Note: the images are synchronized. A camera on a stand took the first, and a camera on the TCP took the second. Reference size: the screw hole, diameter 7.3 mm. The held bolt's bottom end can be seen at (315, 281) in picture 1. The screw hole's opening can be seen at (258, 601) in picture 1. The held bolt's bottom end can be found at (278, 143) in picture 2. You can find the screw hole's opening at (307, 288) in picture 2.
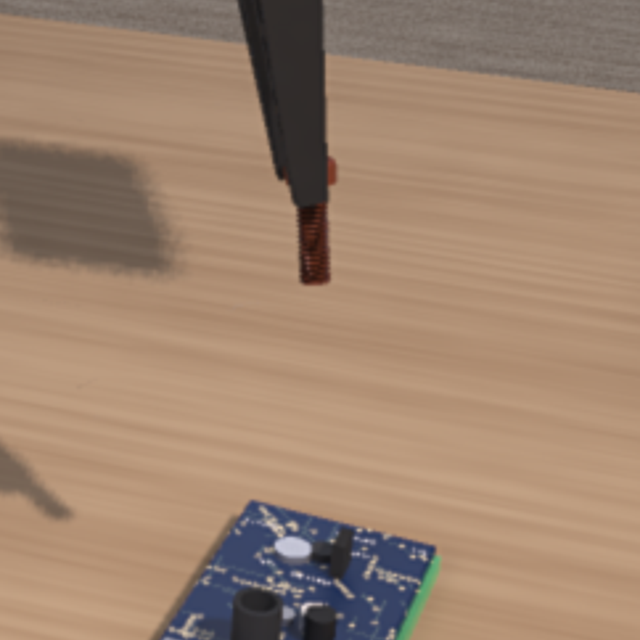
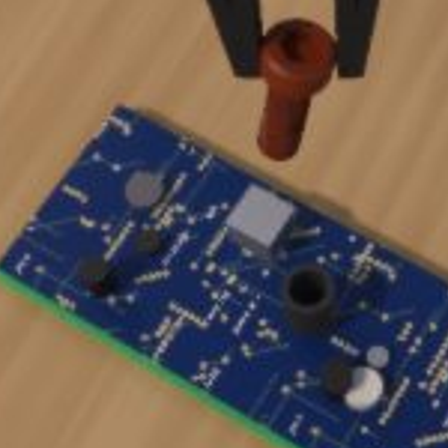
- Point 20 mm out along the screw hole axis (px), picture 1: (266, 513)
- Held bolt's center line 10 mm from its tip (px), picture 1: (313, 228)
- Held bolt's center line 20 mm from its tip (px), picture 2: (297, 60)
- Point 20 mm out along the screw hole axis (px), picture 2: (302, 247)
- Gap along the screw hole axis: 70 mm
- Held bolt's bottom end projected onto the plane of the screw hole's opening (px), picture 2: (304, 315)
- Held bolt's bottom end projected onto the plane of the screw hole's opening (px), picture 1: (285, 601)
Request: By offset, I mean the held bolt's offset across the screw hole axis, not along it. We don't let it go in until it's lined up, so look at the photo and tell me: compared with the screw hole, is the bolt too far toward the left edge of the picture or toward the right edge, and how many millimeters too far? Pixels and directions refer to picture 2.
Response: Toward the left edge, 1 mm
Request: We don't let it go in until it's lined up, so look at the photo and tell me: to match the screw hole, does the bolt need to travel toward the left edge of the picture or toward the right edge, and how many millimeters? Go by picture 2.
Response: Toward the right edge, 1 mm
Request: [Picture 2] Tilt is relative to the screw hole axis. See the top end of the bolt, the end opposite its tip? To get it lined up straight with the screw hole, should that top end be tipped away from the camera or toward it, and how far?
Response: Toward the camera, 2.8 degrees.
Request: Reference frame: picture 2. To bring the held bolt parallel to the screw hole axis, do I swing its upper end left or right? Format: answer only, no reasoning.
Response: Left
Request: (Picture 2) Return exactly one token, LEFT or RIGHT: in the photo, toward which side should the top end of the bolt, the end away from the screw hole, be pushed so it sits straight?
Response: LEFT
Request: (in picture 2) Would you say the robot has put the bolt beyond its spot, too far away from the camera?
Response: No
